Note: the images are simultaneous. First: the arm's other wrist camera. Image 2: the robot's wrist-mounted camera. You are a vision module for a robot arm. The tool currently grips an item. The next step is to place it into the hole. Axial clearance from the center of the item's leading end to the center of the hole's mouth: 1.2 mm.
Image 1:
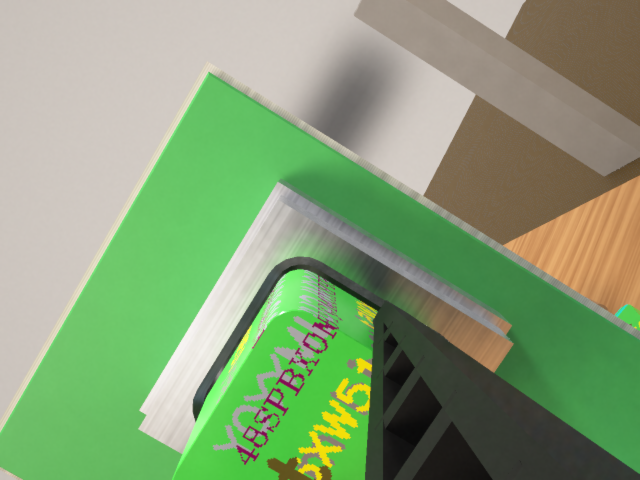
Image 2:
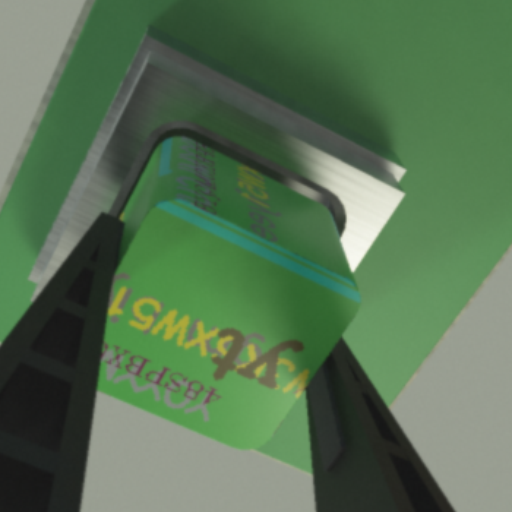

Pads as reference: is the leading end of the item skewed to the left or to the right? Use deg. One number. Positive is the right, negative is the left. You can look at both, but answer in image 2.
0
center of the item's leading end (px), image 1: [323, 387]
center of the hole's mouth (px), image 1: [324, 386]
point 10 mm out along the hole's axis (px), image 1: [324, 405]
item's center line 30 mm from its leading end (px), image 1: [325, 454]
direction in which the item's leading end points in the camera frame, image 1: [0.00, -0.15, 0.99]
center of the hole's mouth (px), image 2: [211, 249]
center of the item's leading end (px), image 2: [210, 252]
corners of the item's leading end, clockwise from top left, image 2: [167, 126], [343, 214], [248, 362], [83, 288]
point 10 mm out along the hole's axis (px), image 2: [212, 271]
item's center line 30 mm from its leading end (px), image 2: [212, 328]
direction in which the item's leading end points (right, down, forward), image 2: [0.01, -0.43, 0.90]
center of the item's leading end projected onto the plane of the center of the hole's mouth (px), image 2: [210, 249]
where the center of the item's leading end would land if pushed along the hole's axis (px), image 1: [323, 385]
